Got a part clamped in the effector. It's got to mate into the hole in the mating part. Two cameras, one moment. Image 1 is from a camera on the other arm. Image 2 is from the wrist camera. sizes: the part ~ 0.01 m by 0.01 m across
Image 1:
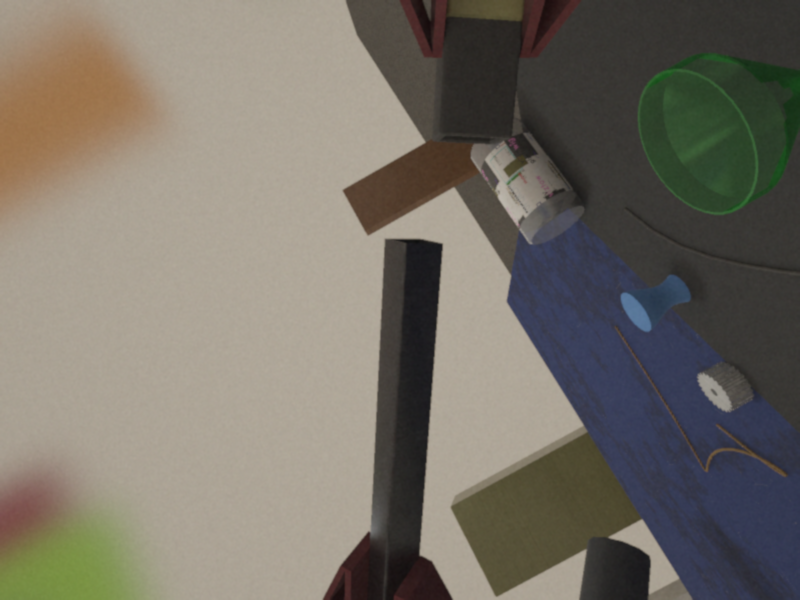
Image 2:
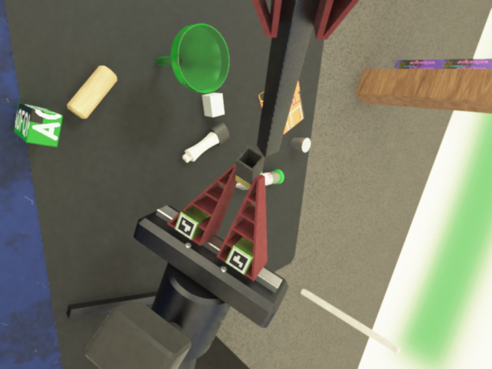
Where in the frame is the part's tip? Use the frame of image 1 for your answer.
(413, 241)

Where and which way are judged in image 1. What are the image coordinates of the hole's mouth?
(469, 139)

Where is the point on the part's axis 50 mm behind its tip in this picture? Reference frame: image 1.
(400, 444)

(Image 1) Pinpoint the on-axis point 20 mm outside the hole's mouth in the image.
(462, 234)

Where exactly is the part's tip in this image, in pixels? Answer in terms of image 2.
(267, 147)

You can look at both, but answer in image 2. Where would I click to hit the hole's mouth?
(250, 158)

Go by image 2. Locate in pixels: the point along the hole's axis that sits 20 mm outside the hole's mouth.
(251, 141)

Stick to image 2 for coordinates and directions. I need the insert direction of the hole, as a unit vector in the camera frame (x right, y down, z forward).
[-0.03, 0.42, 0.91]

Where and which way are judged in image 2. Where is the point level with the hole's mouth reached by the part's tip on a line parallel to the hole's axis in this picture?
(264, 165)

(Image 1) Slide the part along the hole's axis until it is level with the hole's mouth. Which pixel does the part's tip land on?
(418, 137)

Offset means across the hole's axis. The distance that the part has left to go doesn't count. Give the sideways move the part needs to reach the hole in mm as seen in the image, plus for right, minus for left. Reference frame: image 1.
+10.8 mm

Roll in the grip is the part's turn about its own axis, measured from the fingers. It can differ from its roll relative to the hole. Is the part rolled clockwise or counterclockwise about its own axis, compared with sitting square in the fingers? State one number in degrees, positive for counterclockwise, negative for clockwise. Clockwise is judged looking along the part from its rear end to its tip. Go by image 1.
30.6

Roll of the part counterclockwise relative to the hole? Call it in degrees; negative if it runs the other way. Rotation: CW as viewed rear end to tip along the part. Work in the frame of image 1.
-25.8
